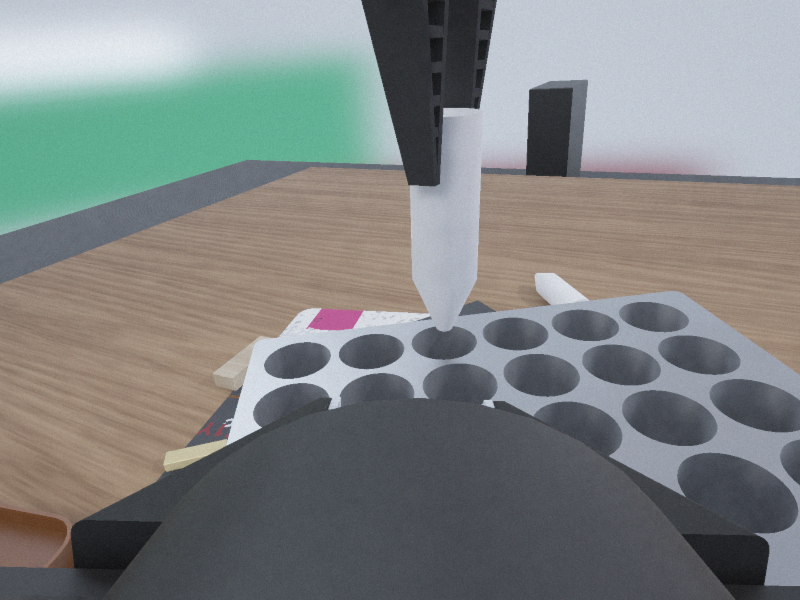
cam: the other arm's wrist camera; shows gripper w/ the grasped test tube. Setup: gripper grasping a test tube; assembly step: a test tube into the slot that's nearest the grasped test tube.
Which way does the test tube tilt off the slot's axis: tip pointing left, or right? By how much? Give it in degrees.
Left, 2.2°
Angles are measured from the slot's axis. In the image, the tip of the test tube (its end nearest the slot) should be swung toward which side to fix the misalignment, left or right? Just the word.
right
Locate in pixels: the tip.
(444, 327)
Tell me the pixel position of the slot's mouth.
(444, 341)
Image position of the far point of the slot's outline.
(443, 325)
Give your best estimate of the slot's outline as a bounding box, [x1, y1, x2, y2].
[411, 325, 476, 359]
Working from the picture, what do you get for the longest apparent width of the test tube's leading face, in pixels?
15 px
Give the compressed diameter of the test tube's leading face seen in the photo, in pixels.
8 px
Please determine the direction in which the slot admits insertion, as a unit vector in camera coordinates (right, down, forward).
[0.07, 0.89, 0.45]
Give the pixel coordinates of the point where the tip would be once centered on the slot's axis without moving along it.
(443, 327)
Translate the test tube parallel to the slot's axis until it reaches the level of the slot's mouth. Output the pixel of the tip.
(444, 341)
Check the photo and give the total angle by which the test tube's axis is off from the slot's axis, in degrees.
2.2°
